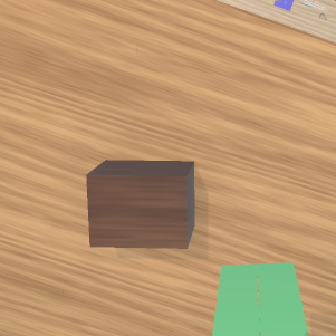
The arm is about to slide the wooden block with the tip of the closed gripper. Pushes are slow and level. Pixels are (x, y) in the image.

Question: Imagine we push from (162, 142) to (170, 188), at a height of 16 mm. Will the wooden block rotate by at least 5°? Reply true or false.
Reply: true
